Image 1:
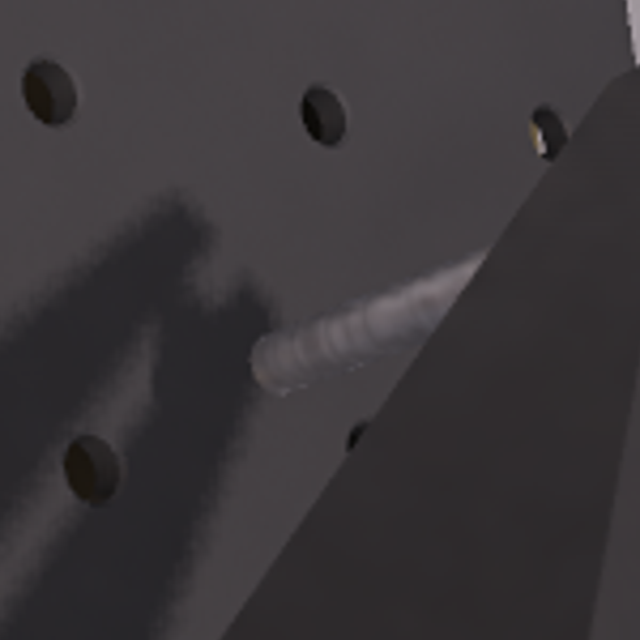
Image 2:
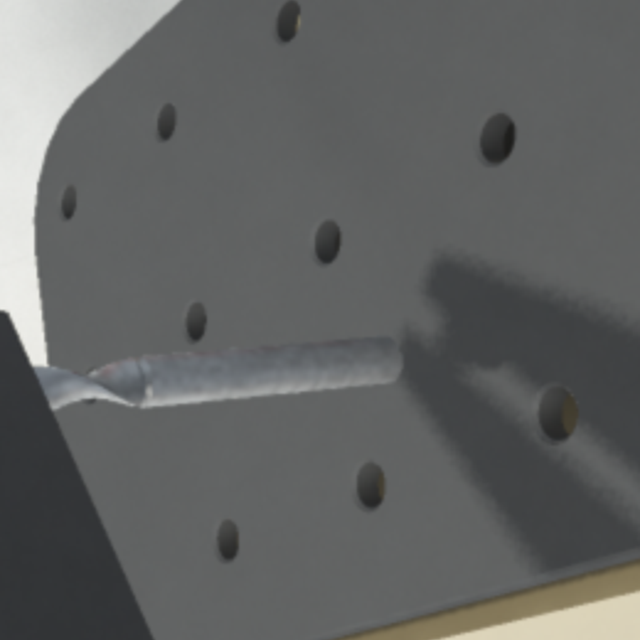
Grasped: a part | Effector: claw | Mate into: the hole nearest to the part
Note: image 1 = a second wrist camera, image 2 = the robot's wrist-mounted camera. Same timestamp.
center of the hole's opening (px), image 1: (95, 468)
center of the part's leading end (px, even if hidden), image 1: (272, 365)
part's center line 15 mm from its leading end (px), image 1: (390, 320)
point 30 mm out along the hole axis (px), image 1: (349, 409)
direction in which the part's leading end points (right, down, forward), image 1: [-0.73, 0.32, 0.61]
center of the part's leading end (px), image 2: (390, 359)
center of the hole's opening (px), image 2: (554, 413)
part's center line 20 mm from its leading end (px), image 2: (223, 374)
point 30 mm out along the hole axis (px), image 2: (312, 406)
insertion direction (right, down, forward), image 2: [0.89, 0.05, 0.45]
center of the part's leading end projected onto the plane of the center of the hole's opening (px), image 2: (502, 364)
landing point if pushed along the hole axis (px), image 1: (154, 396)

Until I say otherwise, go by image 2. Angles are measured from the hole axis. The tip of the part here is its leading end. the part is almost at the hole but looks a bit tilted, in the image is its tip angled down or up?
its tip is angled up.

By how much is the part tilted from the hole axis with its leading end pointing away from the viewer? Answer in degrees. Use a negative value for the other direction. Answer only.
-1

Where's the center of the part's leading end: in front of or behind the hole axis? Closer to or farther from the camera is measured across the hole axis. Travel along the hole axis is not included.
behind

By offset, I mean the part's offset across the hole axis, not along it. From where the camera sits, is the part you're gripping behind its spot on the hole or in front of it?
Behind

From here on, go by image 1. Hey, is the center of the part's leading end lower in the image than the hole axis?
no
